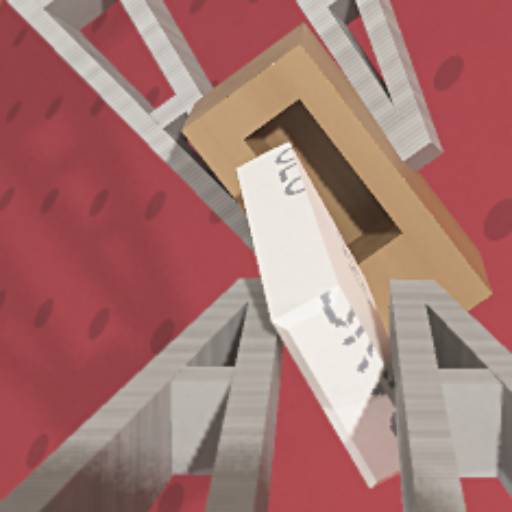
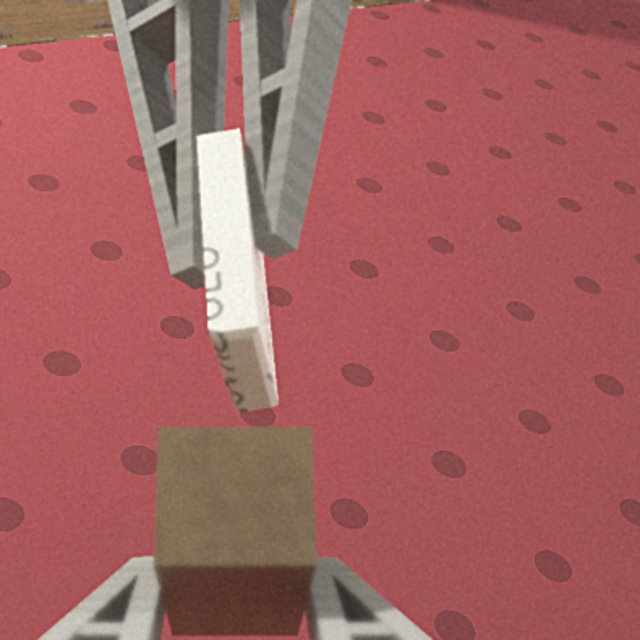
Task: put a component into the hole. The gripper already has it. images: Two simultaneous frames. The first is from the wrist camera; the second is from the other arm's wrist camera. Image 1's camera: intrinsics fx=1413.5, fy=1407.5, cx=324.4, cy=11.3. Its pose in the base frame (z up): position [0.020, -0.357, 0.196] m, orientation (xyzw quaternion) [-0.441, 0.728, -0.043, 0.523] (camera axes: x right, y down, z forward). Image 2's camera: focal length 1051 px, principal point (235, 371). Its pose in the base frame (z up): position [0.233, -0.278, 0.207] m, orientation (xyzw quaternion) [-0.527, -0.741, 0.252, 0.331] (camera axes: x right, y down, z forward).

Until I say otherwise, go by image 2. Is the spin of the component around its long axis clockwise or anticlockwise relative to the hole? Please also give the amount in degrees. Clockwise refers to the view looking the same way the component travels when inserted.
10° clockwise
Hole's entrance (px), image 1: (323, 186)
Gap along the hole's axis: 1.28 cm
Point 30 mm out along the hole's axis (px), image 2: (230, 267)
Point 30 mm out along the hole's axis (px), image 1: (319, 270)
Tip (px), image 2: (245, 376)

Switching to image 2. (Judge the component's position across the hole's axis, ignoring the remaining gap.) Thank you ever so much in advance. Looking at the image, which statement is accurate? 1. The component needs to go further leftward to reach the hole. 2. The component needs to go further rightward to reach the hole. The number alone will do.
1

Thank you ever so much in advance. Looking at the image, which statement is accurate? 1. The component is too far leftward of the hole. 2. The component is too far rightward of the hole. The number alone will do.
2
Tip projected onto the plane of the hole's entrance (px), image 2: (246, 468)
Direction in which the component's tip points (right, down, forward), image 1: [-0.14, -0.24, 0.96]
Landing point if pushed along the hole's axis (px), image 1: (303, 188)
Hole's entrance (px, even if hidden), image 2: (230, 472)

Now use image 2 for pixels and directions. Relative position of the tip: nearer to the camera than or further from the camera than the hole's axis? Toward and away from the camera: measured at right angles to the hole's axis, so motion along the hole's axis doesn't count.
Nearer

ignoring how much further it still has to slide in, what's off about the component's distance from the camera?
it's too close

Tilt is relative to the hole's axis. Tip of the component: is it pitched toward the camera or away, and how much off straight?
Toward, 10°

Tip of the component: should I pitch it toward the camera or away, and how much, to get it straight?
Away, 10°

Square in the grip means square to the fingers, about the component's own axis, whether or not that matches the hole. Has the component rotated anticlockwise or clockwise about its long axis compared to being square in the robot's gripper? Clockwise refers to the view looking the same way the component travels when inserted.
Anticlockwise
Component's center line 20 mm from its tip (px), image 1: (326, 302)
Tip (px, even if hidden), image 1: (300, 220)
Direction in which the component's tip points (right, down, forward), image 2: [0.06, 0.82, -0.57]
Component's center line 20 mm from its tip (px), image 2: (236, 260)

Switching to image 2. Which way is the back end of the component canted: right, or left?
It's canted left.

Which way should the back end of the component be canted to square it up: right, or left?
It should be canted right.
